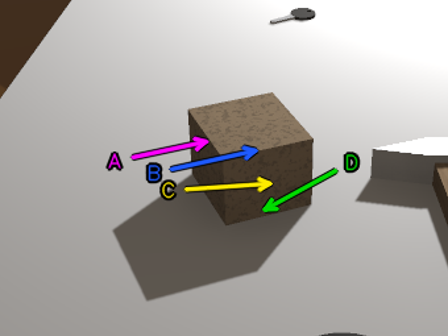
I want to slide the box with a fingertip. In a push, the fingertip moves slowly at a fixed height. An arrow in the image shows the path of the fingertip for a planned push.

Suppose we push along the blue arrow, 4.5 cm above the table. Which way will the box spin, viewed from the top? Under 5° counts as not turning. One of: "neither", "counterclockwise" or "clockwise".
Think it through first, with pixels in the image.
The push goes from (171, 169) to (255, 150).
In the image, it goes mostly right.
The center of mass is at (249, 156). Projected to the push's height, it's at (249, 134).
The push's line passes below the center of mass.
Pushing right, below the center of mass, turns it counterclockwise.
Answer: counterclockwise
